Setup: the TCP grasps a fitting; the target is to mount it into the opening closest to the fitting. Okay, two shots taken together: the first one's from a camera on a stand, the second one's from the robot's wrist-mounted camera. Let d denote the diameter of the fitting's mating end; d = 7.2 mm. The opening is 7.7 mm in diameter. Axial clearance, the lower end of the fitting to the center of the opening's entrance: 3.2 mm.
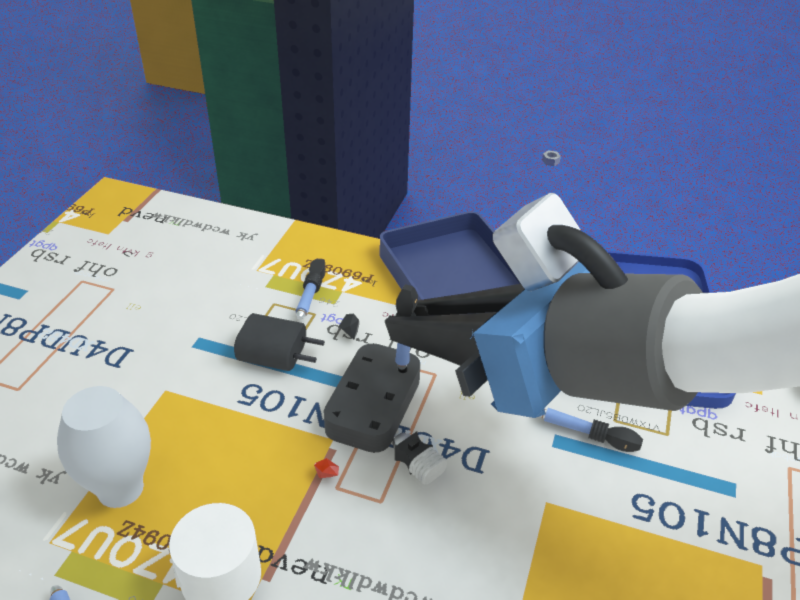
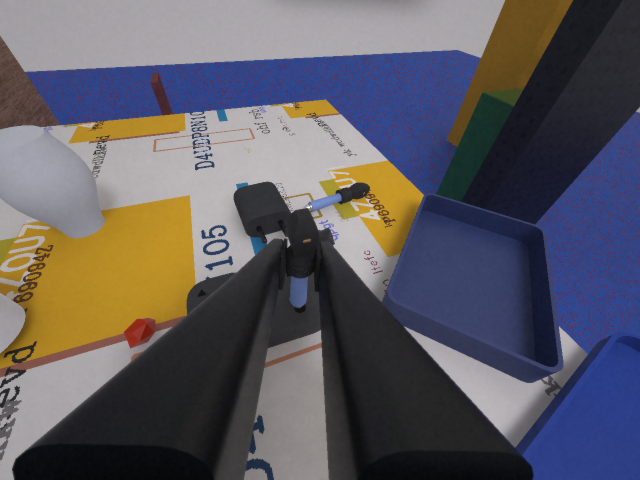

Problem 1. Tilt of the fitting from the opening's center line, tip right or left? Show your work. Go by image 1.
Tip at (401,367)
50 mm back along its center line: (405,315)
If it were straight, that would be at (403,316)
The difference has a component of 2.1 px right
At about 1.45 px/mm, that's 2.1 / 1.45 = 1.4 mm
Its rear end leans asin(1.4 / 50) = 2° that way, so its tip points left
=> Left

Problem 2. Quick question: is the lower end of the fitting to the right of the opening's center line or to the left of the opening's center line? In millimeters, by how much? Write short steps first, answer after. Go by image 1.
Tip at (401,367), opening at (402,369)
Gap along the axis ≈ 3.2 mm
Pushed straight in, it lands at (401,370)
Its miss has a component of 1.1 px left
Scale that way ≈ 1.36 px/mm
Offset = 1.1 / 1.36 = 0.8 mm
=> Left, 0.8 mm

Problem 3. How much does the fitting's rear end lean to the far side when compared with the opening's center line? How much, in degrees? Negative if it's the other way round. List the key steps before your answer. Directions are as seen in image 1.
Tip at (401,367)
50 mm back along its center line: (405,315)
If it were straight, that would be at (403,316)
The difference has a component of 1.8 px to the far side
At about 0.98 px/mm, that's 1.8 / 0.98 = 1.8 mm
Its rear end leans asin(1.8 / 50) = 2° that way, so its tip points to the near side
=> 2

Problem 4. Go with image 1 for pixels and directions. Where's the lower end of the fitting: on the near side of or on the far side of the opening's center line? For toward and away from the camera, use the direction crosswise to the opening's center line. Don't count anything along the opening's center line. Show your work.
Image 1: tip at (401,367), opening at (402,369)
Image 2: tip at (297,304), opening at (300,307)
Let g be the gap along the axis, d the offset away from image 1's camera, and s the offset to the right in image 1
s ≈ -0.8 mm
In image 1 it looks 1.5 mm out along the axis: 0.69 g + 0.72 d = 1.5
In image 2 it looks -1.3 mm across the axis (right is positive): 0.83 d + 0.56 s = -1.3
Solving: g = 3.2 mm, d = -1.0 mm
=> Near side
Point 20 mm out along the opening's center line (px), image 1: (403,350)
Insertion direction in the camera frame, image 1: [-0.02, 0.75, 0.66]
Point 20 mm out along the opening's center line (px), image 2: (299,289)
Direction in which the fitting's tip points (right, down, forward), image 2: [-0.08, 0.68, 0.72]
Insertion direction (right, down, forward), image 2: [-0.04, 0.69, 0.73]
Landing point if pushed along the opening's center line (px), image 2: (297,307)
